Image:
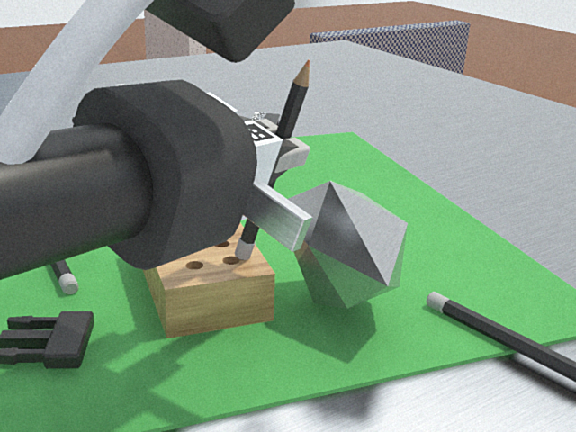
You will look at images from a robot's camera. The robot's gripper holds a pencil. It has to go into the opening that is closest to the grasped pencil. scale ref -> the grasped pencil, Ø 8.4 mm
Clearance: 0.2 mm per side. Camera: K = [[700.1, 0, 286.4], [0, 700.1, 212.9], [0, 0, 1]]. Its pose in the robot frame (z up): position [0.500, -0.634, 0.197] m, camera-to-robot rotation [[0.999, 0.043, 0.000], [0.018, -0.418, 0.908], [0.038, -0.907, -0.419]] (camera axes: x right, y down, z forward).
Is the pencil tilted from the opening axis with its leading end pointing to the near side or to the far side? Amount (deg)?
6.5° to the far side

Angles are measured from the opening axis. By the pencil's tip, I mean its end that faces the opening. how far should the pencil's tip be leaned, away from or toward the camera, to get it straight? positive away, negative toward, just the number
-6.5°

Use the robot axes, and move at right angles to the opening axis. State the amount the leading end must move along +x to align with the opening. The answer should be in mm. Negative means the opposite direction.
-5

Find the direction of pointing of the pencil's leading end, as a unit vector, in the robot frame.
[-0.27, 0.09, -0.96]

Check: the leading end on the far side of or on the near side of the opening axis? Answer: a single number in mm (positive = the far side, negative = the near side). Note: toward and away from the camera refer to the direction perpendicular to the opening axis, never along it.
2

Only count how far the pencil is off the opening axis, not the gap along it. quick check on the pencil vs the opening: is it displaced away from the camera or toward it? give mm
away from the camera, 2 mm

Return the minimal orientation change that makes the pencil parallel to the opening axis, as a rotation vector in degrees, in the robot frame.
[-5, -15, 0]

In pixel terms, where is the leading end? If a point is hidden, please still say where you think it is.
(241, 256)

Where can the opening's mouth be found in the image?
(231, 260)

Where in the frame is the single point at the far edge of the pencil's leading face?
(242, 252)

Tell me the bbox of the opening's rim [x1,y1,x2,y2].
[222, 256, 240, 264]

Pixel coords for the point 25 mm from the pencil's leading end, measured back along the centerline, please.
(255, 215)

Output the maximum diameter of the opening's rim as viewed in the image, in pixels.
18

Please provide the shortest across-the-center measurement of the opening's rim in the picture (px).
8

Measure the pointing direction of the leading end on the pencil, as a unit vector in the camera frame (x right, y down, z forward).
[-0.30, 0.82, 0.48]

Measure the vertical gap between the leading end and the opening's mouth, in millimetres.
1

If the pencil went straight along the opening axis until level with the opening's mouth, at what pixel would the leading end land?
(241, 258)

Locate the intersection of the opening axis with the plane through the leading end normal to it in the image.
(231, 258)

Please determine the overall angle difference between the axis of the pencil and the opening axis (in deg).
16.3
